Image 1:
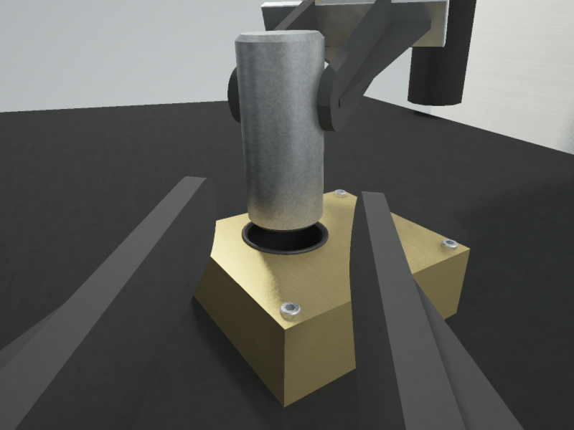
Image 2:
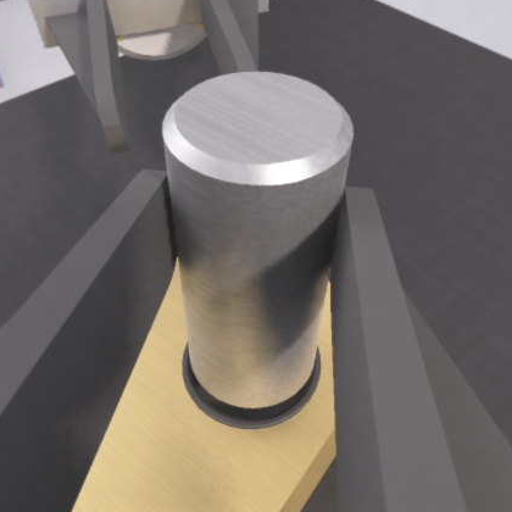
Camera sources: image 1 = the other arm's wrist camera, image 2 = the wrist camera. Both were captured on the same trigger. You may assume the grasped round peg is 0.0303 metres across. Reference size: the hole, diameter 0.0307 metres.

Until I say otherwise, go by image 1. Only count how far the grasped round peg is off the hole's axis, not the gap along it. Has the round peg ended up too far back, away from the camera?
Yes
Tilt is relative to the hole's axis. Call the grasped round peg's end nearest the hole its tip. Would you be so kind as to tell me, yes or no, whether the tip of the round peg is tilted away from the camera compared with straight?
Yes
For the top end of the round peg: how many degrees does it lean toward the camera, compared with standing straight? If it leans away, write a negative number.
+2°
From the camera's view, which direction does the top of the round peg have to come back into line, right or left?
Right
